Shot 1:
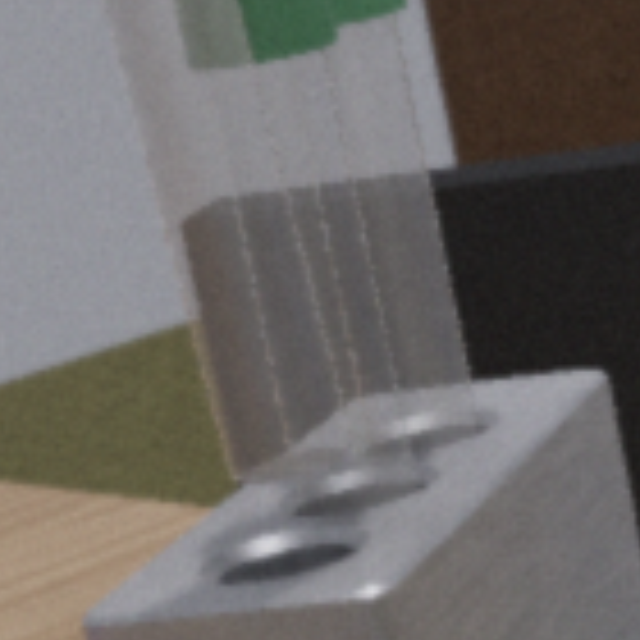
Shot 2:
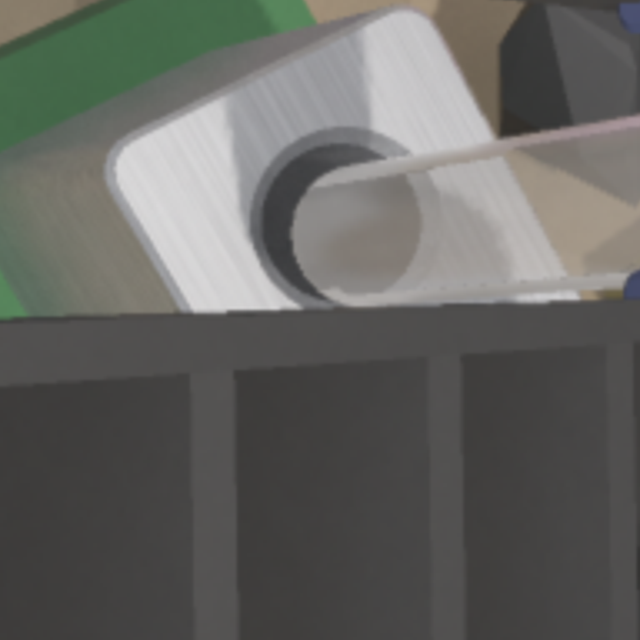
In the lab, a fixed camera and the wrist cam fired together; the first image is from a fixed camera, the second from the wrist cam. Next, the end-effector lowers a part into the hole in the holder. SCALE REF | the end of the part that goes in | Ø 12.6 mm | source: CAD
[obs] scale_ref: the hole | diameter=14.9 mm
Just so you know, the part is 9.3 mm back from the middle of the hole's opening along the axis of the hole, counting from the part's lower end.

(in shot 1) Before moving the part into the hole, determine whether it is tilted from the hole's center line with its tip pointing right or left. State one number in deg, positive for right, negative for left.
2
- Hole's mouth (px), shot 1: [284, 554]
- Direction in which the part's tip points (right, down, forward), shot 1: [0.20, 0.95, 0.24]
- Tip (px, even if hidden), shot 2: [358, 236]
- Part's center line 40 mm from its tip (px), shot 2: [577, 209]
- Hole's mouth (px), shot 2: [349, 222]
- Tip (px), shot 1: [293, 465]
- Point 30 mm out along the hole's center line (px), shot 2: [486, 211]
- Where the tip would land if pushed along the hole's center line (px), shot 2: [320, 239]
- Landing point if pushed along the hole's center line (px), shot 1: [312, 551]

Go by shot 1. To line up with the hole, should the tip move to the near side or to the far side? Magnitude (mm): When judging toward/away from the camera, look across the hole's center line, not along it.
Far side, 1.2 mm

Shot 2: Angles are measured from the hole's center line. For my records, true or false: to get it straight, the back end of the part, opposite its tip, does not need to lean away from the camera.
True

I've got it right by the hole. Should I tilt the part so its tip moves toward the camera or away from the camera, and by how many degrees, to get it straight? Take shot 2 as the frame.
Tip away from the camera, 2°

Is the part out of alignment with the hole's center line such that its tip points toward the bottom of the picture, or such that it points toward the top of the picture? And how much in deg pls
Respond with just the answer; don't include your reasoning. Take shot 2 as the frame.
Down, 1°

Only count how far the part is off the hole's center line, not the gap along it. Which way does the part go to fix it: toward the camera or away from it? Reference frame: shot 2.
Away from the camera, 2.8 mm.
